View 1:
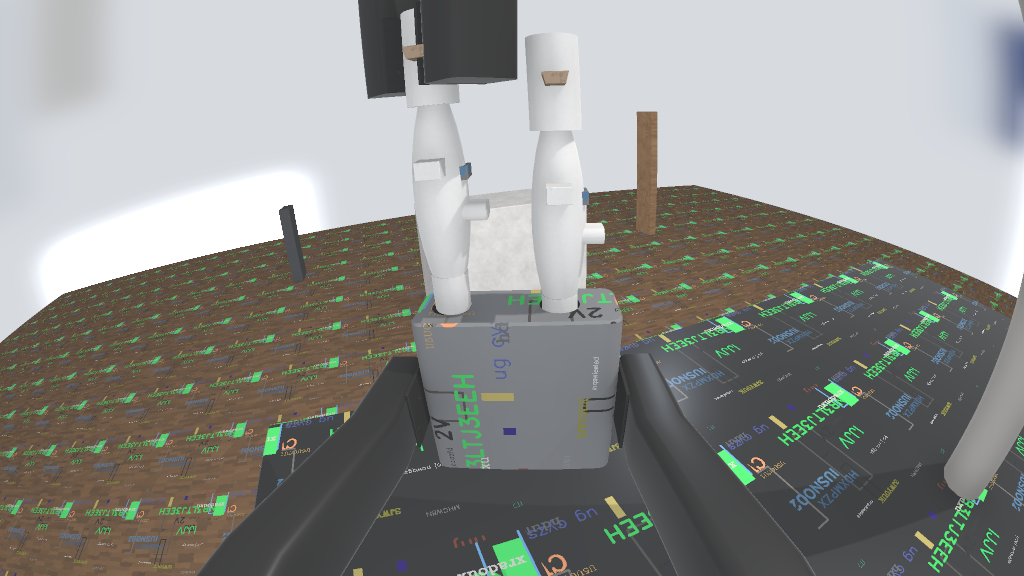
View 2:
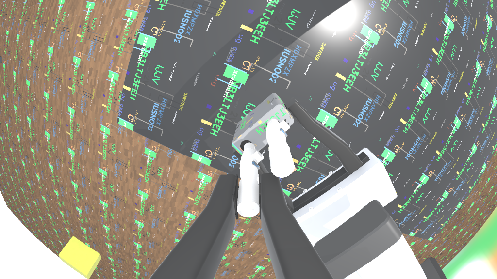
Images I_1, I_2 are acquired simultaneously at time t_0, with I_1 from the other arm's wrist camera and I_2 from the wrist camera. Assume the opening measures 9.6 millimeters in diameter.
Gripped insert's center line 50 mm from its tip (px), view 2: x=248, y=189
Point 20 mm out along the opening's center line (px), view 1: x=442, y=225
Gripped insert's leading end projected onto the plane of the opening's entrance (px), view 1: x=454, y=309
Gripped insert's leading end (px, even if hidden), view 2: x=249, y=147
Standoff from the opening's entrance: 0.8 mm

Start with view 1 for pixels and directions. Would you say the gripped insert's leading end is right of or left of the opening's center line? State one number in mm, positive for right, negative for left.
0.5
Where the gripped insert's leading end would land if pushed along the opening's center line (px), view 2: x=249, y=147
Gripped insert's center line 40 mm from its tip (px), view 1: x=435, y=133
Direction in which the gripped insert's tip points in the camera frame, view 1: [0.05, 0.90, 0.43]
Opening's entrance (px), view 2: x=246, y=146

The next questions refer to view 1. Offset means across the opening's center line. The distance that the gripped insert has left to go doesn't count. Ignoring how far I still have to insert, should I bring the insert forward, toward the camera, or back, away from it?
I should bring it back.

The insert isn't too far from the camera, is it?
No, it isn't.

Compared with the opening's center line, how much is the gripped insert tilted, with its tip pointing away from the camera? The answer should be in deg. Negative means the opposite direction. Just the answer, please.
2

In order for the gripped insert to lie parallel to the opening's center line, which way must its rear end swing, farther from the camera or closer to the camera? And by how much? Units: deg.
Farther, 2 deg
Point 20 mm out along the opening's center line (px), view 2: x=245, y=158
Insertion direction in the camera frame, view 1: [0.06, 0.92, 0.40]
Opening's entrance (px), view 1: x=451, y=306
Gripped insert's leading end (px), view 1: x=453, y=306
